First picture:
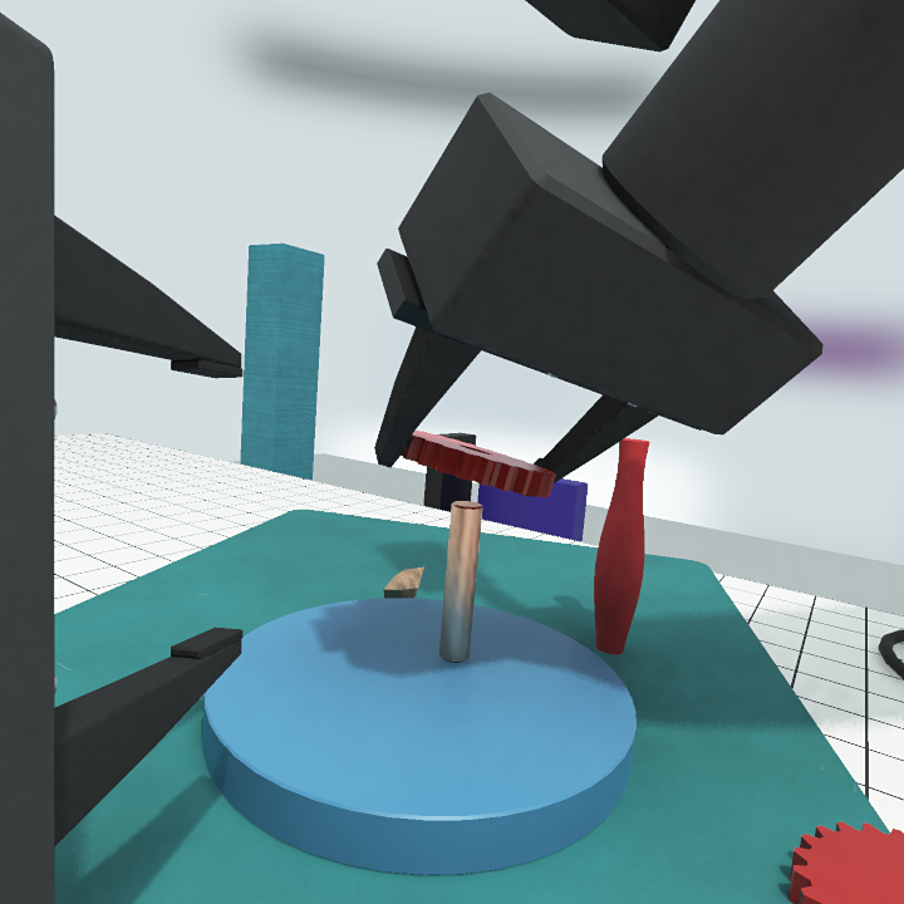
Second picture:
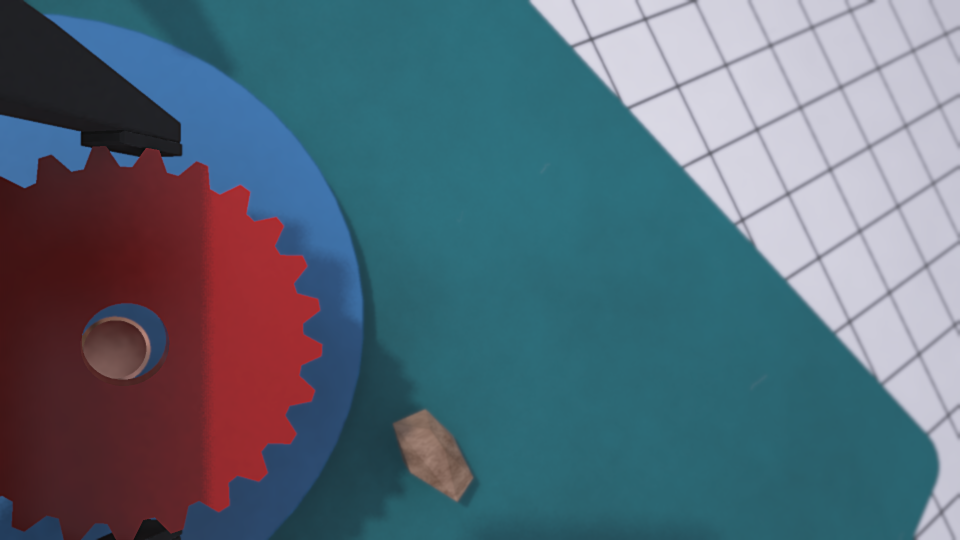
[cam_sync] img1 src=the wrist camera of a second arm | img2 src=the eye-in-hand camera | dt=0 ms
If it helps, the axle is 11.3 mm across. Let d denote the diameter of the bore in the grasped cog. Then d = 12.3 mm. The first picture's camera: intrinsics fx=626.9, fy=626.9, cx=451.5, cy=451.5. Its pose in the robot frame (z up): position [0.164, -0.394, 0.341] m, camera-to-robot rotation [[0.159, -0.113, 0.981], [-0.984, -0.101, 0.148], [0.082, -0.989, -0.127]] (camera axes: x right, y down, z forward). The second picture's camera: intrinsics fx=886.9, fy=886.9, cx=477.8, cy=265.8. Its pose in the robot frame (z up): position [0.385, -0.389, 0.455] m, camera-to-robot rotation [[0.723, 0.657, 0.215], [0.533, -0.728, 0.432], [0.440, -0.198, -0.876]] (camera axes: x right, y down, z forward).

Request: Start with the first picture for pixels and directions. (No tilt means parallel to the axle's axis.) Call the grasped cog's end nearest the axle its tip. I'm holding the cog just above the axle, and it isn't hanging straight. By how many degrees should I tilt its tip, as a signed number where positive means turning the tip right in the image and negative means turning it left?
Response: 12°
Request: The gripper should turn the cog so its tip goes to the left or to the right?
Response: So the tip goes to the right.
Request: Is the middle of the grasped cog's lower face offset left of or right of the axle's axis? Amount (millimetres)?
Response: 0 mm
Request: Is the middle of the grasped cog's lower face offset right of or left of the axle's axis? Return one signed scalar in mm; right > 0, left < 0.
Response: 0
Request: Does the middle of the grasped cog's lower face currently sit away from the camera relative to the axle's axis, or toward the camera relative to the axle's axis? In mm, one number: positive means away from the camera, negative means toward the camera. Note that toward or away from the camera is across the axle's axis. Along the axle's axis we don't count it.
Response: 0
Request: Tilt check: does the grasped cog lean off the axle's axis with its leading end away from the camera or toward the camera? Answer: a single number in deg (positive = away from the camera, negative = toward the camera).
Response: -3
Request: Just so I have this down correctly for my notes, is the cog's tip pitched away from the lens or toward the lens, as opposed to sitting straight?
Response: Toward
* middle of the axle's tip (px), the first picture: [467, 503]
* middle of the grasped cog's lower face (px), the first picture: [469, 471]
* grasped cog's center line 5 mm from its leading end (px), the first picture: [473, 458]
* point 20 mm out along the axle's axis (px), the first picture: [472, 448]
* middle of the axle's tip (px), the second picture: [115, 349]
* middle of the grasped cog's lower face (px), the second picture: [124, 340]
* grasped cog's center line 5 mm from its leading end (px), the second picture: [125, 342]
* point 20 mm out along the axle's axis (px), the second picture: [126, 333]
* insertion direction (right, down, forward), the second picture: [-0.44, 0.20, 0.88]
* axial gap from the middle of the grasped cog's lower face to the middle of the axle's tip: 12 mm
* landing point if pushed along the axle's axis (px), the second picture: [118, 348]
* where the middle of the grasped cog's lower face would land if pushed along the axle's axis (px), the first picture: [466, 503]
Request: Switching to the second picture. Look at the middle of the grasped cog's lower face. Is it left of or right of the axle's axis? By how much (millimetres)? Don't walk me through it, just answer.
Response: 0 mm
